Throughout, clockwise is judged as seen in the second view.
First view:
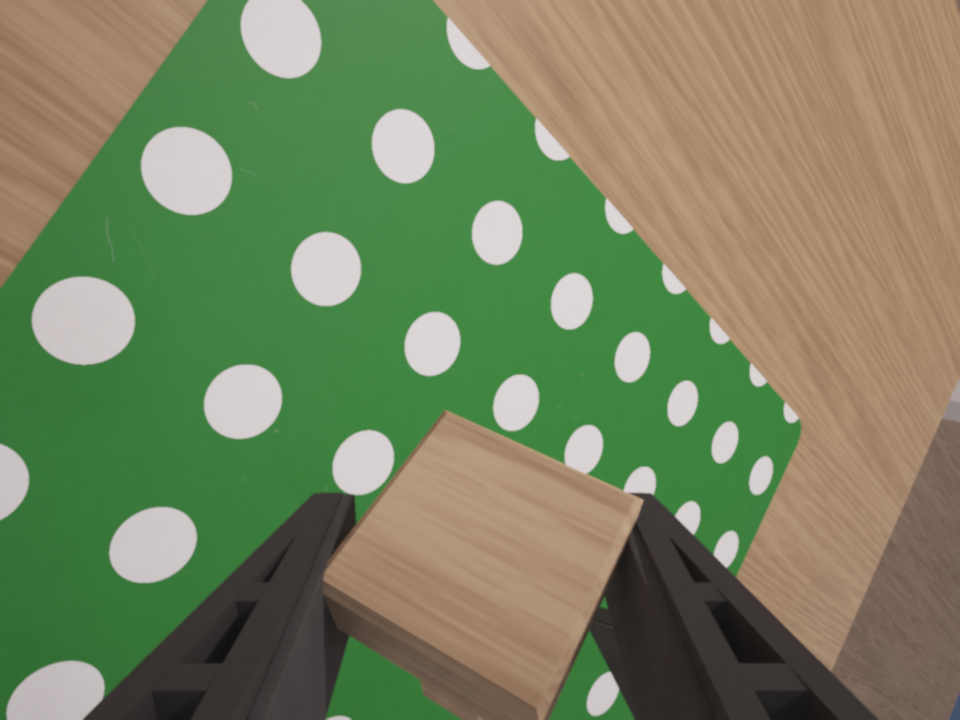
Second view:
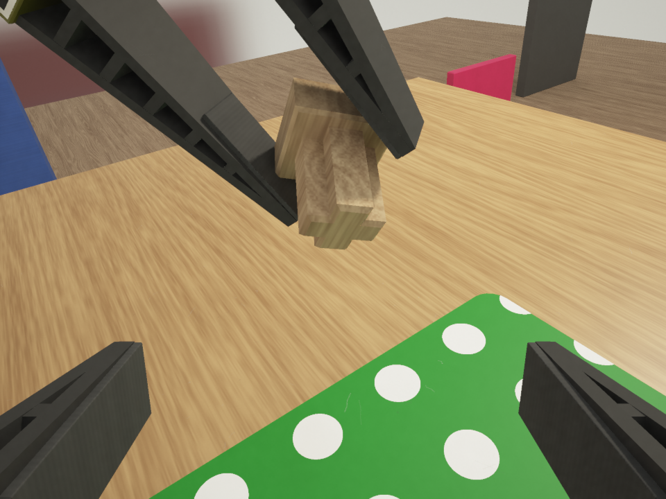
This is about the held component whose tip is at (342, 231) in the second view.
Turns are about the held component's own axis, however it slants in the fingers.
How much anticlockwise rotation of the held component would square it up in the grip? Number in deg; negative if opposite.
-29.5
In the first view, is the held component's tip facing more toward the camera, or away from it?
Away
